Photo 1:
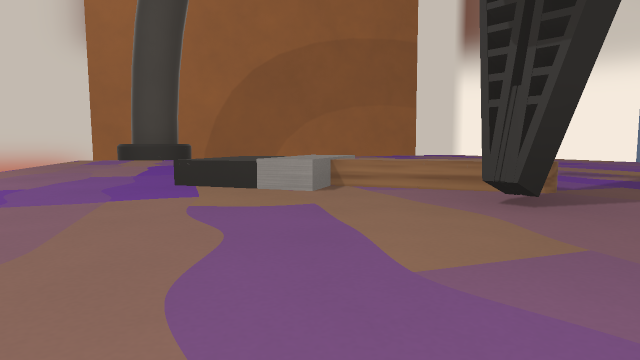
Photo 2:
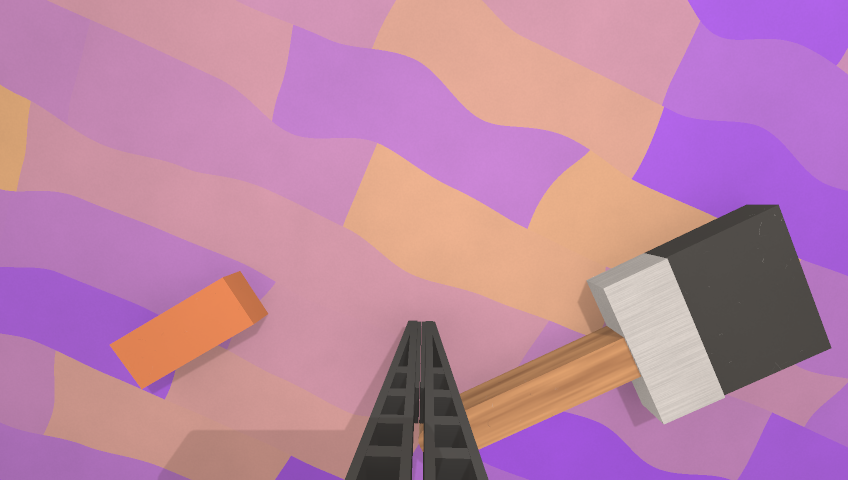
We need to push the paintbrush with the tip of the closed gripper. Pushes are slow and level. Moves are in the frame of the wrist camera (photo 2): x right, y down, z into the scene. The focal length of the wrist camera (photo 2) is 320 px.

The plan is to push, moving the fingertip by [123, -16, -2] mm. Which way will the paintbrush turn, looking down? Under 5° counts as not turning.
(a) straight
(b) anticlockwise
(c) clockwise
c

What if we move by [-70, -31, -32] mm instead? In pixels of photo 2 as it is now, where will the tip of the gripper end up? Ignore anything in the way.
[199, 269]

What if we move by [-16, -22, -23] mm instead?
[375, 294]
